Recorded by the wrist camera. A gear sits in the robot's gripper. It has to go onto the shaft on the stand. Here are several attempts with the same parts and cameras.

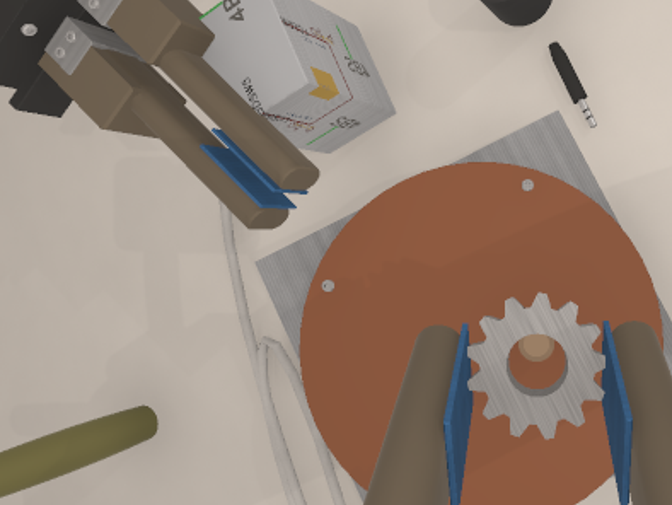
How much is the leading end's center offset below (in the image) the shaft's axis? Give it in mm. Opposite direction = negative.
0.0
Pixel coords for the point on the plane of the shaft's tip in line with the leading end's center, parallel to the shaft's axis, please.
[536, 343]

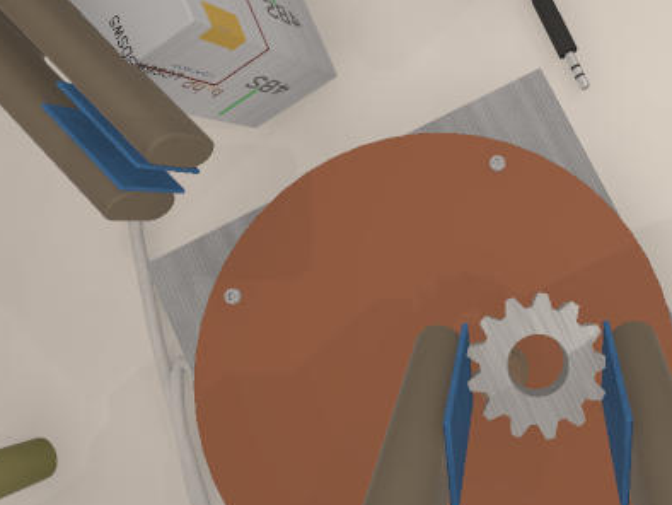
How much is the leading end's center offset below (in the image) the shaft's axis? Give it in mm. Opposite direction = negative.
-5.4
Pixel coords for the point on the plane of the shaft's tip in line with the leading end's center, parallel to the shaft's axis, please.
[535, 359]

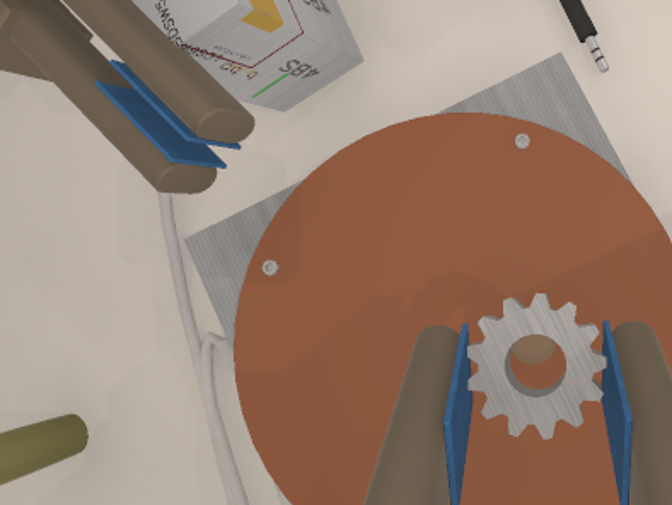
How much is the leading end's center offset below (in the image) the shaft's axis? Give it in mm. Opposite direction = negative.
4.3
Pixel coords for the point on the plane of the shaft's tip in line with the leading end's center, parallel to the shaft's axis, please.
[537, 356]

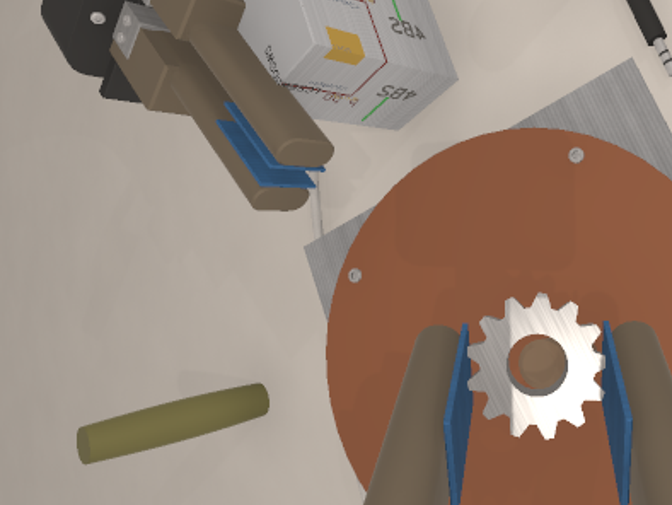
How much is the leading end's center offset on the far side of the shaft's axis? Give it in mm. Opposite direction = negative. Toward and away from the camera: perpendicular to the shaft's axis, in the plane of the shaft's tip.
-3.1
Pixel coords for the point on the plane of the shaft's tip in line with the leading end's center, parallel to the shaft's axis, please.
[548, 357]

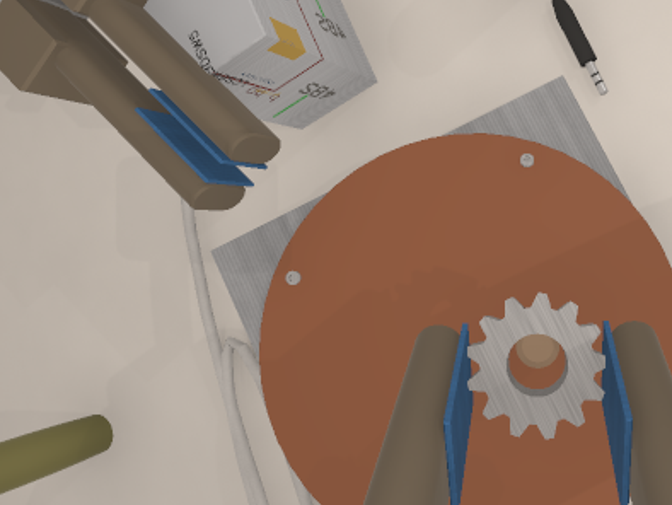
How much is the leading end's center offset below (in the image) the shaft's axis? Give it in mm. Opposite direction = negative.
1.7
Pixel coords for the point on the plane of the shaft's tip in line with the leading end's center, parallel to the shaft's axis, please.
[536, 351]

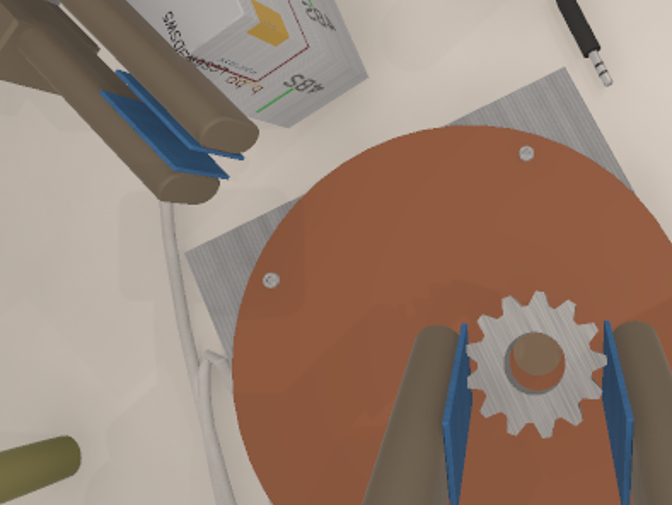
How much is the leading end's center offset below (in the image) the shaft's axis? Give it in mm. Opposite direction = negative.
2.5
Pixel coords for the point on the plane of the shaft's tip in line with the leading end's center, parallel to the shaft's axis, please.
[537, 360]

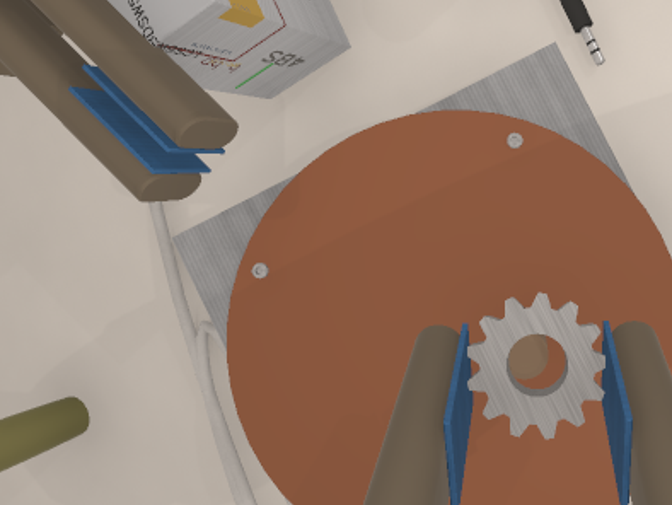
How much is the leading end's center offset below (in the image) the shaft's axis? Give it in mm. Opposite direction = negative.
-1.0
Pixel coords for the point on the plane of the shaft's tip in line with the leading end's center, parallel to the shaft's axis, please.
[536, 352]

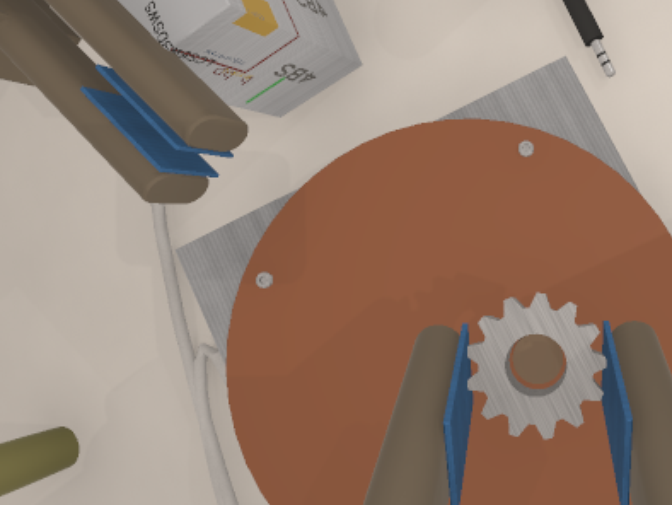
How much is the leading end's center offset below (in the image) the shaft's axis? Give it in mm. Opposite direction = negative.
-0.1
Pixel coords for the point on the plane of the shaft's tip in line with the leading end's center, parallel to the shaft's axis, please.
[537, 358]
